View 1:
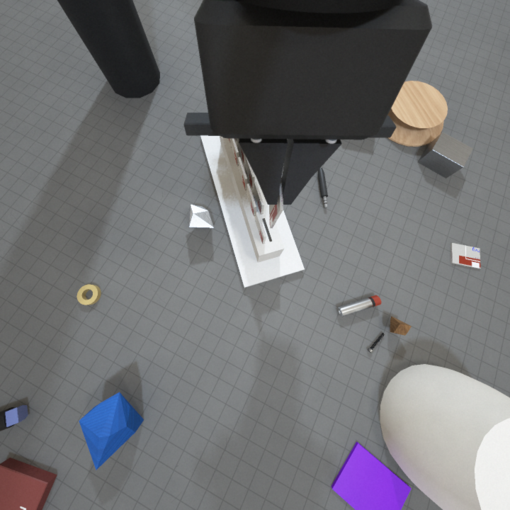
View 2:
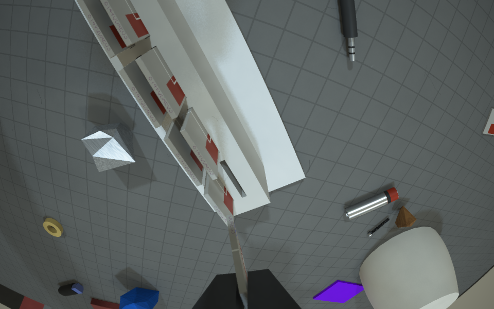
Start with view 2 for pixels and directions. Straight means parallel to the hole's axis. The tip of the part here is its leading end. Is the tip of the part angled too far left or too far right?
Too far left
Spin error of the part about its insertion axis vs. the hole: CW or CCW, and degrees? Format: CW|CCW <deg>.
CW 16
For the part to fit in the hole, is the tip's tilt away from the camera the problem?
Yes
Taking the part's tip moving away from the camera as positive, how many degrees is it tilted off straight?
3°
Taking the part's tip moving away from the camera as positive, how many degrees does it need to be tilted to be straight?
-3°
